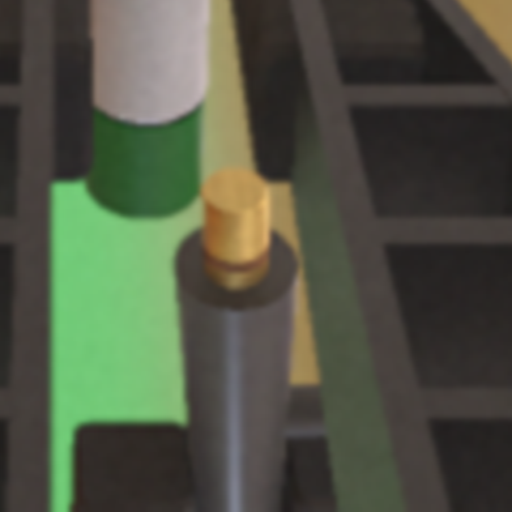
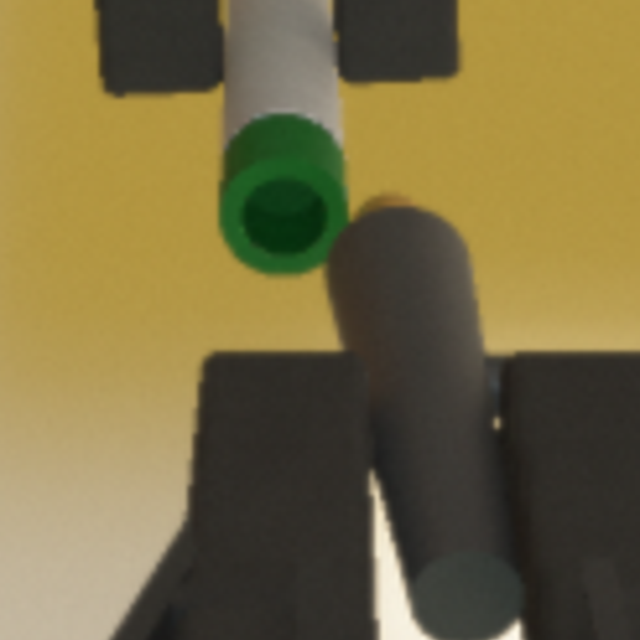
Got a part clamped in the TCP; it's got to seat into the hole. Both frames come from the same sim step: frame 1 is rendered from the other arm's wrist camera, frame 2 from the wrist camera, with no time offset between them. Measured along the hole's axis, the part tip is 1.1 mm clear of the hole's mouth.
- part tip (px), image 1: (235, 189)
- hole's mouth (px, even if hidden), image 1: (143, 179)
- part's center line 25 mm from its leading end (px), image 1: (236, 463)
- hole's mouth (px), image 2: (284, 217)
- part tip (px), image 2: (388, 225)
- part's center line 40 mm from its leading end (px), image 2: (466, 597)
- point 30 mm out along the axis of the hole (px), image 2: (291, 462)
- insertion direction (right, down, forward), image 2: [-0.01, -0.31, 0.95]
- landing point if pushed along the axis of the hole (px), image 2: (387, 218)
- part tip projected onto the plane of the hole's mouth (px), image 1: (235, 176)
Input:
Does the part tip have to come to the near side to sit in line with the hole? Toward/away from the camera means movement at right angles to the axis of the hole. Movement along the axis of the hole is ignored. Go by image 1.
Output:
yes
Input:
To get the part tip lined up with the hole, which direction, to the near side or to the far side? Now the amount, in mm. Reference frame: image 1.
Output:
near side, 0.9 mm
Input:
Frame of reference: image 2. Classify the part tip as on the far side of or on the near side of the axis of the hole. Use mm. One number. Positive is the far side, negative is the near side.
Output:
0.5
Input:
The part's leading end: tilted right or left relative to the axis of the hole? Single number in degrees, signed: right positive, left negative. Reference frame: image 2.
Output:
-2.2
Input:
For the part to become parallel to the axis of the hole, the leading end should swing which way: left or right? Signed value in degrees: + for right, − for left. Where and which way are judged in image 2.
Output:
2.2
